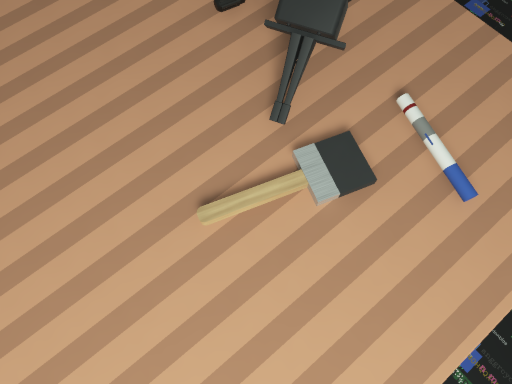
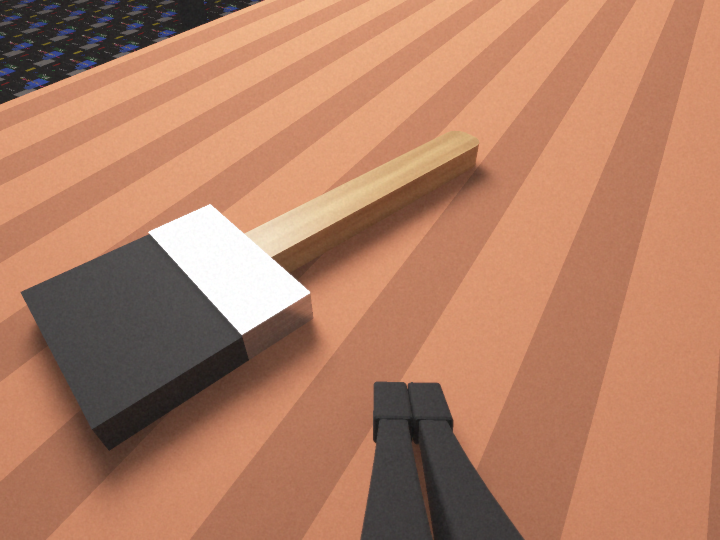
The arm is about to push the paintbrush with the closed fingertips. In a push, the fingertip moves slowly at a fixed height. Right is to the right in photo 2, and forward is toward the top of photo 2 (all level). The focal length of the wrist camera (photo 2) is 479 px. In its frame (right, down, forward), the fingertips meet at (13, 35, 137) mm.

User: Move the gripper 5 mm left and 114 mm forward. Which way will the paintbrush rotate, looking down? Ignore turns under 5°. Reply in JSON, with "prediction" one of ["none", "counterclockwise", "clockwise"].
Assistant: {"prediction": "counterclockwise"}

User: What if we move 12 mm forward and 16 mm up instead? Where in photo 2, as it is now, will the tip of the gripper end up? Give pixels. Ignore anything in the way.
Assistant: (406, 326)
